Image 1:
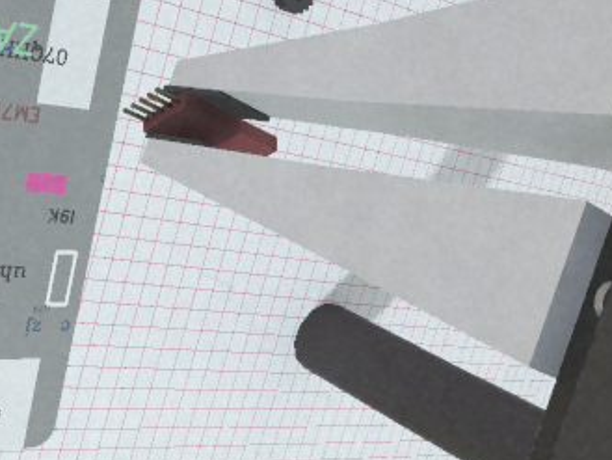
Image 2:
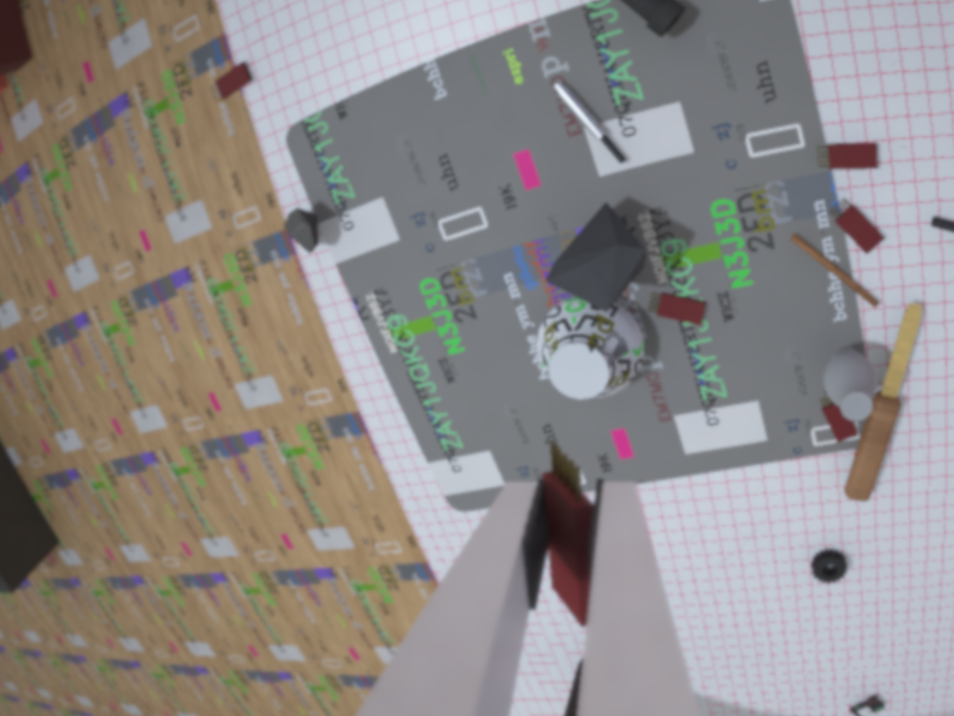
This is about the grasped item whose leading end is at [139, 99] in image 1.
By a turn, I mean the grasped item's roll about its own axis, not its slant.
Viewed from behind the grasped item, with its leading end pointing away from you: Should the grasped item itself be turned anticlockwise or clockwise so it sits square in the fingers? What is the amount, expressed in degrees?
29° anticlockwise
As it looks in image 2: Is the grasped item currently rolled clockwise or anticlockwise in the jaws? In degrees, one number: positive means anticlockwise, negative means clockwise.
29
